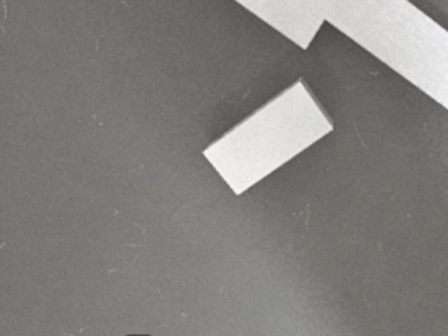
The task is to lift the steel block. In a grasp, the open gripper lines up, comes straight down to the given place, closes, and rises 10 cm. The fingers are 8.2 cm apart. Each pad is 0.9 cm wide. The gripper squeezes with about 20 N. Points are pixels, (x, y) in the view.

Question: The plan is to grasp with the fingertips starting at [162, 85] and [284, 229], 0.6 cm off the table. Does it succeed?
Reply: Yes
